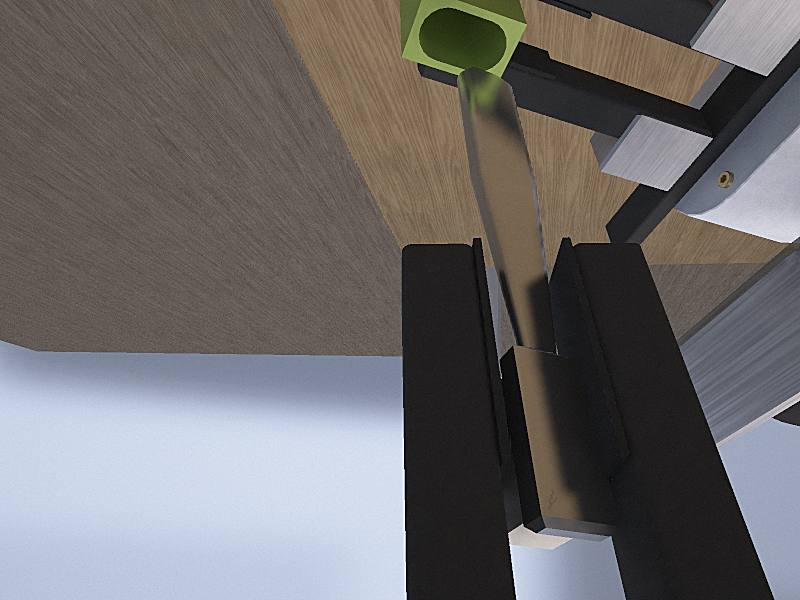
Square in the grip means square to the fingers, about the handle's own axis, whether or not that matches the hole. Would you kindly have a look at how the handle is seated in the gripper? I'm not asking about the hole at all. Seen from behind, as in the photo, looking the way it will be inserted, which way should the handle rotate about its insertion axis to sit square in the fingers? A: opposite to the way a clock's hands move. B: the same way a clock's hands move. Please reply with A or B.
A
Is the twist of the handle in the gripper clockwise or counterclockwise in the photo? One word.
clockwise
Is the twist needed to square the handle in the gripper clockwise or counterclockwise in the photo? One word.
counterclockwise
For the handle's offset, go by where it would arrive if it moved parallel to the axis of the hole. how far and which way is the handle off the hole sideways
3.0 mm right
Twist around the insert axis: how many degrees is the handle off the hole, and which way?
3°, clockwise
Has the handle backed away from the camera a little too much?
Yes
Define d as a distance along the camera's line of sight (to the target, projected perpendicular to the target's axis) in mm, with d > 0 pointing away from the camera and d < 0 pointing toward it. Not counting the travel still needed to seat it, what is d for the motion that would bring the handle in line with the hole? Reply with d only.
-5.9
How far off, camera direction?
5.9 mm too far from the camera.
